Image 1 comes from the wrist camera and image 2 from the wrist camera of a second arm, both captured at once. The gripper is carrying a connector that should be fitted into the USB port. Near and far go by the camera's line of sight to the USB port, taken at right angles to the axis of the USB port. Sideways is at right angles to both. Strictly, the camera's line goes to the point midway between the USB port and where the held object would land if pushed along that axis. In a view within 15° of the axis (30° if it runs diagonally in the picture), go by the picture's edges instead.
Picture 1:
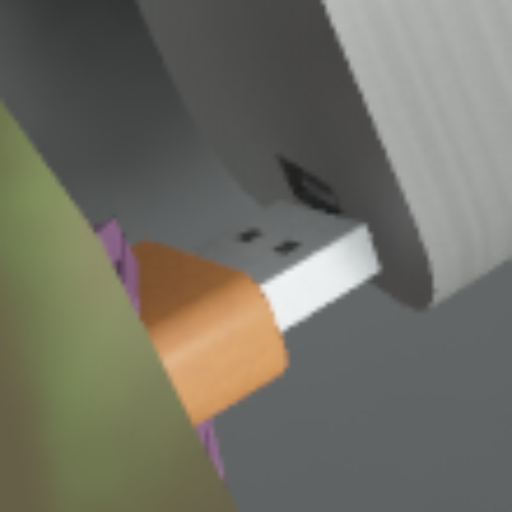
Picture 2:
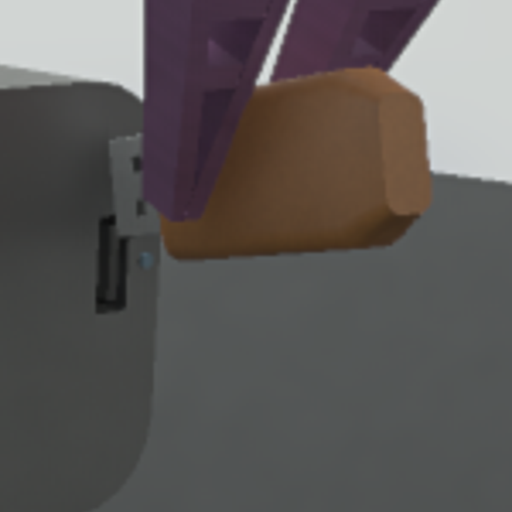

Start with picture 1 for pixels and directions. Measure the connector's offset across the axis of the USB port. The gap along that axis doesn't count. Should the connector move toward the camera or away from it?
away

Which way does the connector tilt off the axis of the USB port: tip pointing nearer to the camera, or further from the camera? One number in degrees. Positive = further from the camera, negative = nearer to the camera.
15

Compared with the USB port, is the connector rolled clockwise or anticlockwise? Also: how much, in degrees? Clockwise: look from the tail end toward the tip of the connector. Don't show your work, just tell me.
0°
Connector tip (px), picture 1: (329, 233)
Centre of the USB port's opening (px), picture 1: (312, 192)
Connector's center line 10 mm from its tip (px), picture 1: (233, 290)
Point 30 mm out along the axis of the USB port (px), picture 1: (11, 361)
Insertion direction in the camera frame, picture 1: [0.86, -0.44, 0.28]
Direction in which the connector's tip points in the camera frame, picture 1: [0.79, -0.34, 0.51]
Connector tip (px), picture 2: (127, 187)
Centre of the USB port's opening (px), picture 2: (112, 264)
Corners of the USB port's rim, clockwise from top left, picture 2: (99, 216), (130, 213), (125, 310), (95, 314)
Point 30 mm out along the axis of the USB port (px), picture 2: (287, 310)
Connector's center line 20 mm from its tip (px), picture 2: (227, 175)
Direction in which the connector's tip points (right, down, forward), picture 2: [-0.39, 0.01, 0.92]
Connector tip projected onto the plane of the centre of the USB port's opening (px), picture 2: (111, 184)
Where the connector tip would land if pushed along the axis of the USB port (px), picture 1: (359, 216)
